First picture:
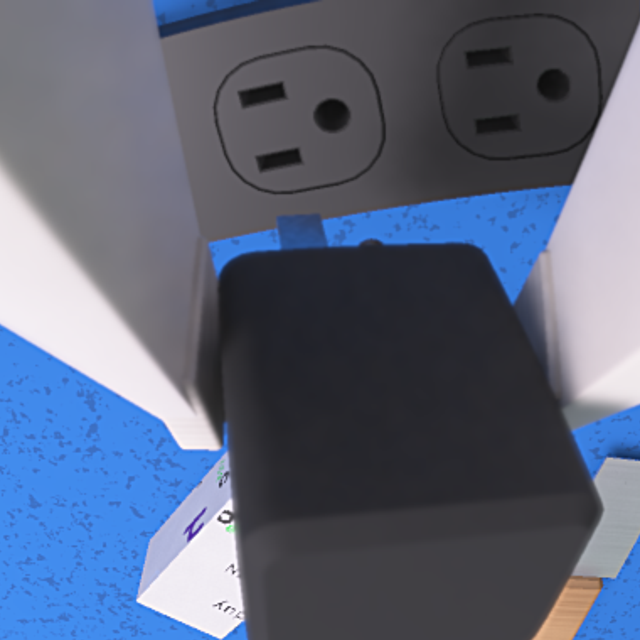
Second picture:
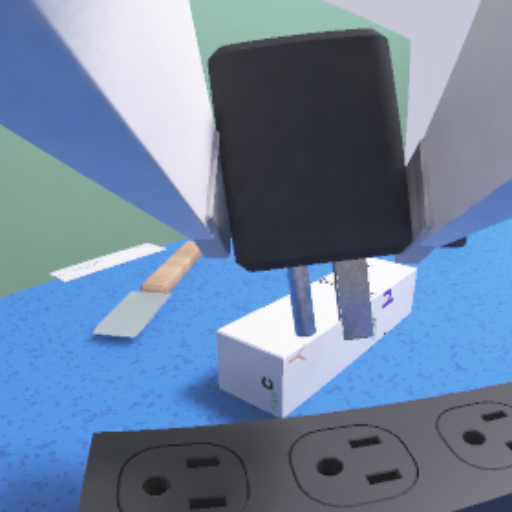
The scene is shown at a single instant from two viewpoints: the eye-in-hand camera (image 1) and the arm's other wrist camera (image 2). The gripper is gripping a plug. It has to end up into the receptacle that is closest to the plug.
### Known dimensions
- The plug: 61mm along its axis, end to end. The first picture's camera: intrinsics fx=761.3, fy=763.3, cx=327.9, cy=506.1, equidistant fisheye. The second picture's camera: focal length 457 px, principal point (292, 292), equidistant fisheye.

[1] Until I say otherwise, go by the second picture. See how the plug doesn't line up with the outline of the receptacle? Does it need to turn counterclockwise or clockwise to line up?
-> counterclockwise
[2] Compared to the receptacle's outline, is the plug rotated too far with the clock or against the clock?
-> with
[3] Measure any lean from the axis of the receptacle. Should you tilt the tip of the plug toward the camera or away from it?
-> away
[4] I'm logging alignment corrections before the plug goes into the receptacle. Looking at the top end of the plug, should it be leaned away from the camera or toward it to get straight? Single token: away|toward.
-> toward
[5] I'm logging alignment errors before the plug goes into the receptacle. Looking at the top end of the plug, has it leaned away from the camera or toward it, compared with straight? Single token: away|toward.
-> away
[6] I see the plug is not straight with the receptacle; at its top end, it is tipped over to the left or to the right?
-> It is tipped to the left.
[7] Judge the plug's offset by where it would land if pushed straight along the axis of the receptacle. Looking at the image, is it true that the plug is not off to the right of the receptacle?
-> Yes
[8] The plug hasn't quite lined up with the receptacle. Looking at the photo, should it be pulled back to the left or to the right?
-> It should be pulled back to the right.
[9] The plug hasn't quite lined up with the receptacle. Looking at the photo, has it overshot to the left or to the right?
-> It has overshot to the left.
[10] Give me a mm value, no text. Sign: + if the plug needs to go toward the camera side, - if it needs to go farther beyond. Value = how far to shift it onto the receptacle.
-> 11
